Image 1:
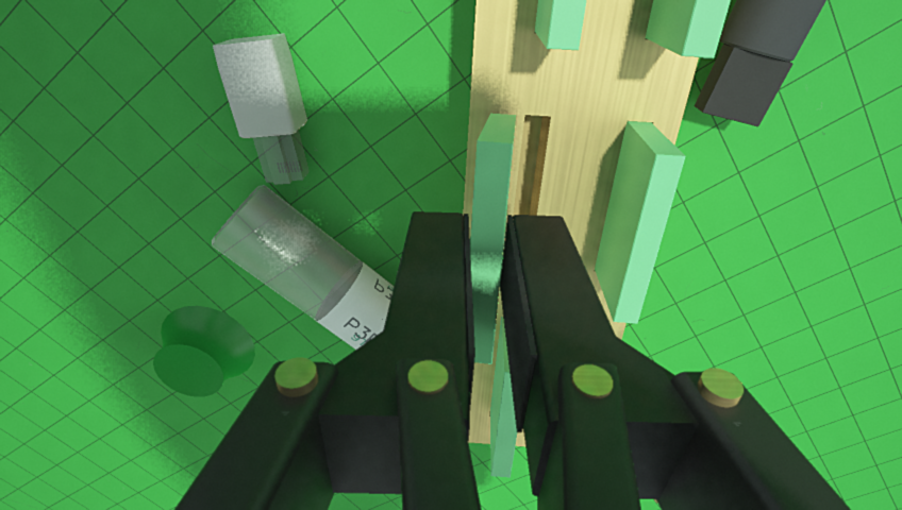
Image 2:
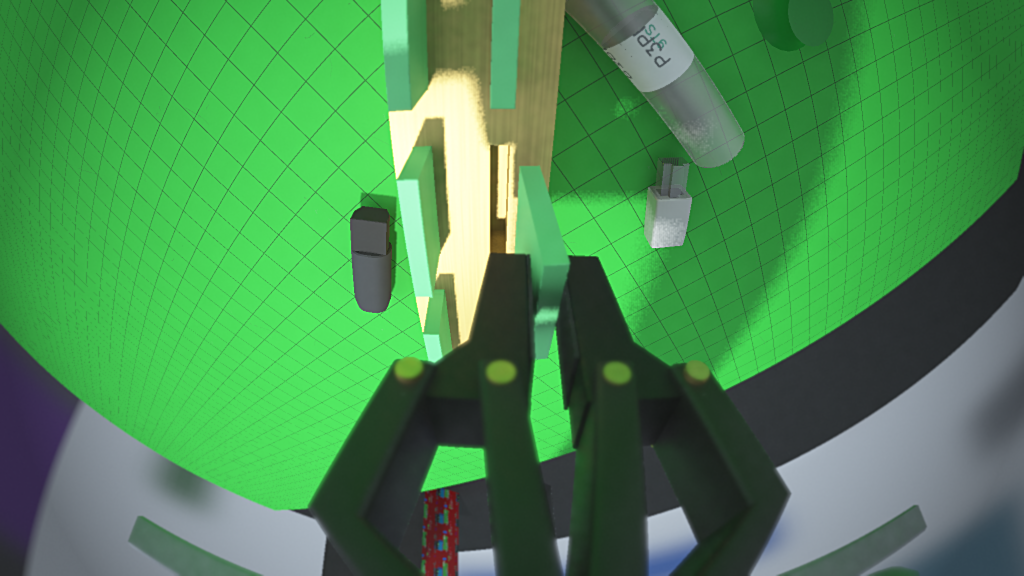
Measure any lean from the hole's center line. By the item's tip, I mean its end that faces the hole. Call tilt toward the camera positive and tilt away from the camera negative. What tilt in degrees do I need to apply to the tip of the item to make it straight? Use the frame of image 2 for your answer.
-9°
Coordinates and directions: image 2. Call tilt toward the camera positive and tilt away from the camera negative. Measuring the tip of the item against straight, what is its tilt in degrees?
+9°
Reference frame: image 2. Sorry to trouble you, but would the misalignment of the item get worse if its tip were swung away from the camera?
No
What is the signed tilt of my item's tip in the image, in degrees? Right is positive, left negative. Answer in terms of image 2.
-4°
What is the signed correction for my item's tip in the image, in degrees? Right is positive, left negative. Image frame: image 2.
4°
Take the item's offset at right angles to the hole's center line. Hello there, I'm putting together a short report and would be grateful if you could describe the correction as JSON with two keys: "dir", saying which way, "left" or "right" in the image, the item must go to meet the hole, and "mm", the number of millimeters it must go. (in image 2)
{"dir": "left", "mm": 8}
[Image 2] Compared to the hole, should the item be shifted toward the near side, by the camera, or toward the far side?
Toward the near side, 2 mm.
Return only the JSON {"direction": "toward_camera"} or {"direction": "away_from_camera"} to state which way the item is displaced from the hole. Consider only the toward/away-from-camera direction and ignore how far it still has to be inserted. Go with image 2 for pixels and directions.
{"direction": "away_from_camera"}
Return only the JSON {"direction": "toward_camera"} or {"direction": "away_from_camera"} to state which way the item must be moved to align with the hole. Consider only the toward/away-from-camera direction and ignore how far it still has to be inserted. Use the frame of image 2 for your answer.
{"direction": "toward_camera"}
